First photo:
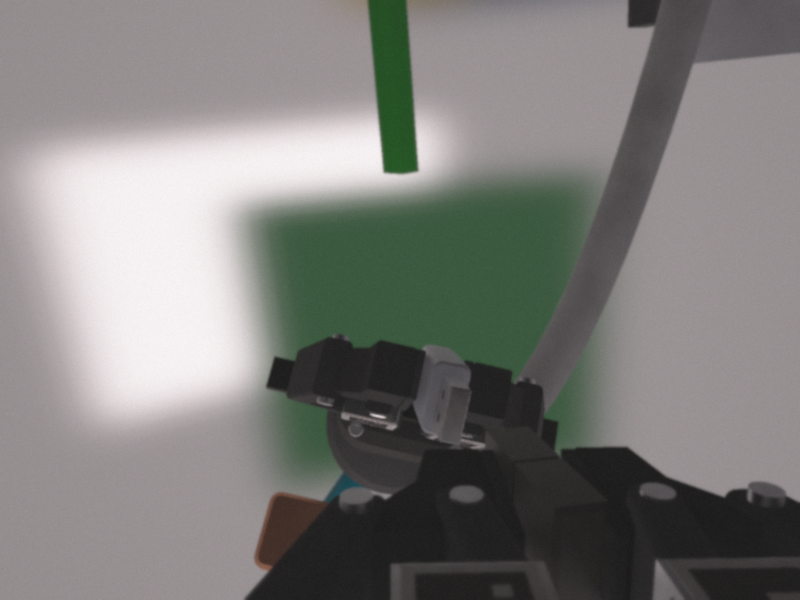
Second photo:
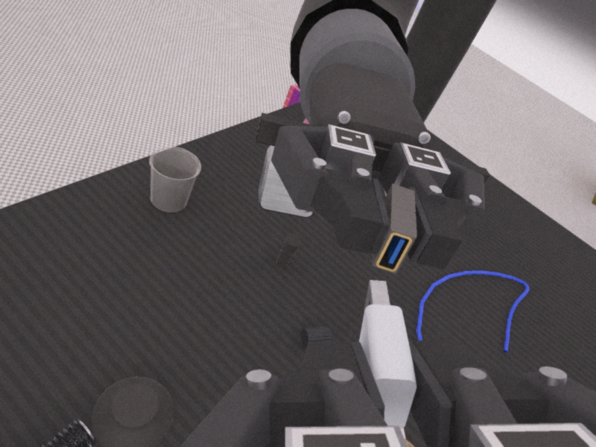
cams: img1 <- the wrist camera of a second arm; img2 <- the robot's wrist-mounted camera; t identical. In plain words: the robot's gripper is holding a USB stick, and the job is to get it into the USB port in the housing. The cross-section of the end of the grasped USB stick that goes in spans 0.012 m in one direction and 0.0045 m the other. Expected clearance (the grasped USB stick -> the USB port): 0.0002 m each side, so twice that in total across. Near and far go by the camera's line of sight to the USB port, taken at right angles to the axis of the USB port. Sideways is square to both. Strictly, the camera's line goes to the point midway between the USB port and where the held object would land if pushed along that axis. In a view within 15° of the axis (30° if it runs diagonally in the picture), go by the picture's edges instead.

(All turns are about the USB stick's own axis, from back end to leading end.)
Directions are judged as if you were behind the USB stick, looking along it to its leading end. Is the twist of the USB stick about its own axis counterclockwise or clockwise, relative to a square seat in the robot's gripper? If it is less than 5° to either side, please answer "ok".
ok

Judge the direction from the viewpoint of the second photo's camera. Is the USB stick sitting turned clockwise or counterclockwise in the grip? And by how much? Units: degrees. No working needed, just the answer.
2° clockwise

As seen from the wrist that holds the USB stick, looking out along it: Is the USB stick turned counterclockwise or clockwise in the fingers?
Clockwise

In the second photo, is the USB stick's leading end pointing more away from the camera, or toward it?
Away

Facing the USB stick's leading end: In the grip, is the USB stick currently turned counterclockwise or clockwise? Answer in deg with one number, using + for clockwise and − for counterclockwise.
-2
